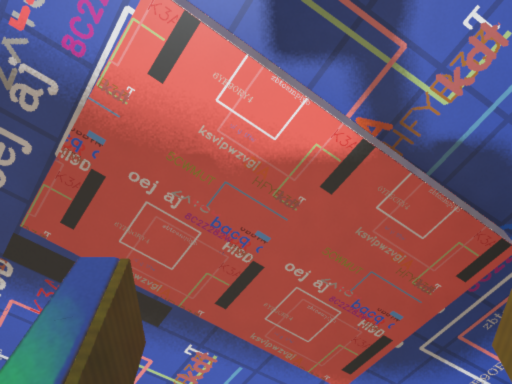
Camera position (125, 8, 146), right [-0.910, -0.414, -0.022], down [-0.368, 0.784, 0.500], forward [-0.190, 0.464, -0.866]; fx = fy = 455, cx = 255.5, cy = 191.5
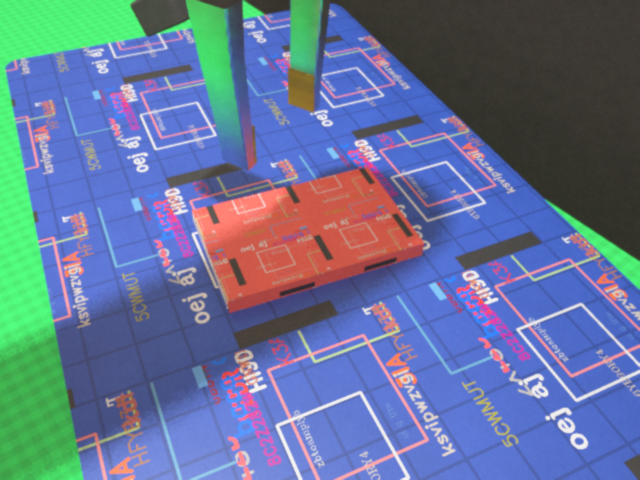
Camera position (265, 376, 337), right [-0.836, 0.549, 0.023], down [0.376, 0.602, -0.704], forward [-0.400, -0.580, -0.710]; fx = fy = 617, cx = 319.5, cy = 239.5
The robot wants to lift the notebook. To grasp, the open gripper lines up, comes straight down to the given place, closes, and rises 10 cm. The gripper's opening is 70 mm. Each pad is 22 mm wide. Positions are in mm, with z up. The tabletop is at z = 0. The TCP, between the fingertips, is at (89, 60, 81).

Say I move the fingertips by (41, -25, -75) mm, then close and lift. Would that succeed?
No.

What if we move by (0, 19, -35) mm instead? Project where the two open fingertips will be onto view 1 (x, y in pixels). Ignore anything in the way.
(149, 258) and (401, 259)
